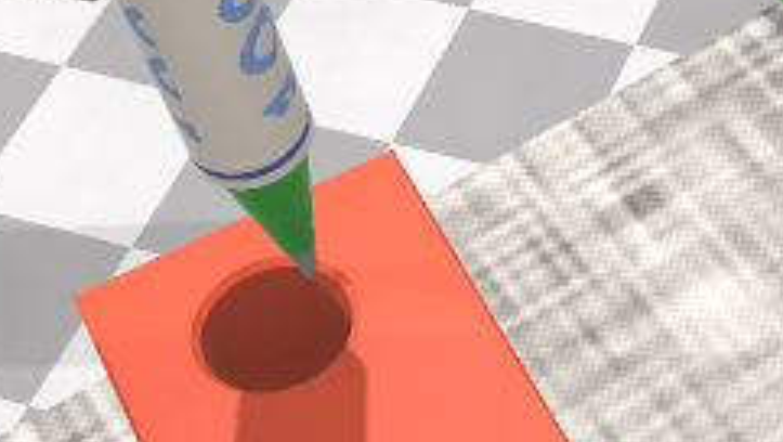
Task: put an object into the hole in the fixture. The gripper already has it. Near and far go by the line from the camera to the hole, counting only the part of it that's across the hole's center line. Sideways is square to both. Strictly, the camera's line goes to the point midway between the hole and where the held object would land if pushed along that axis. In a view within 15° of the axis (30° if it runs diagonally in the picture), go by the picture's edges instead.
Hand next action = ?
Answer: Swing the object's top 2.9° right and 4.3° farther from the camera, pivoting on its bottom. Move the object 6.7 mm left and 5.8 mm closer to the camera. Then guide it straight in.
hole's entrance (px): x=275, y=323
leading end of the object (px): x=311, y=272
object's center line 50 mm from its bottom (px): x=218, y=59
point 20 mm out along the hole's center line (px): x=242, y=232
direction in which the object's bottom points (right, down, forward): [0.06, 0.64, 0.76]
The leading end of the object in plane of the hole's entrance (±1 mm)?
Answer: yes
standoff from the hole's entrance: 0.2 mm
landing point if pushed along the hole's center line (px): x=311, y=273
